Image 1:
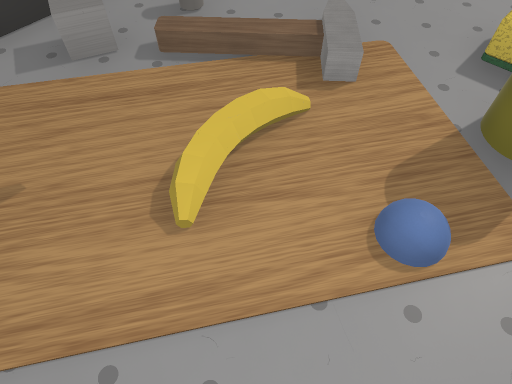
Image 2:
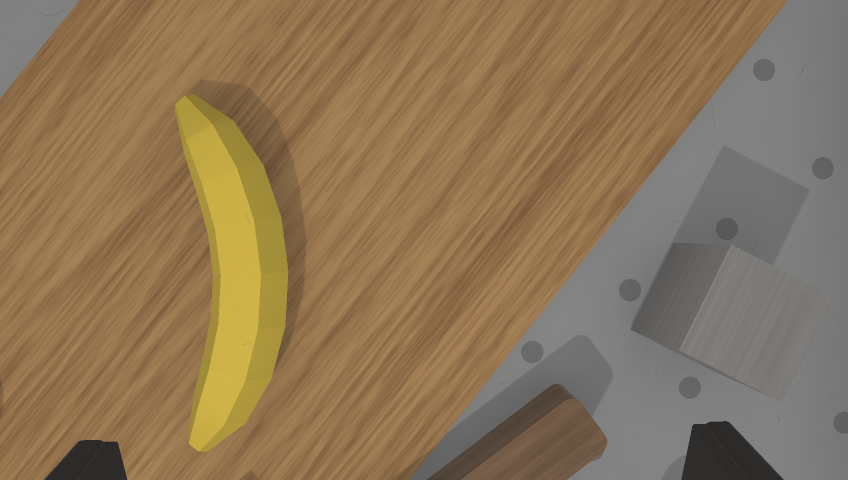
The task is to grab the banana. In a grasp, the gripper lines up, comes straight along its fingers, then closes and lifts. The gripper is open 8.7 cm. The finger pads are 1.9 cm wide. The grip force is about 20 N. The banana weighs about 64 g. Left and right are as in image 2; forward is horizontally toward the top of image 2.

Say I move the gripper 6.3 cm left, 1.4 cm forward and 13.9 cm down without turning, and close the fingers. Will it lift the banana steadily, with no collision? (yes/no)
yes
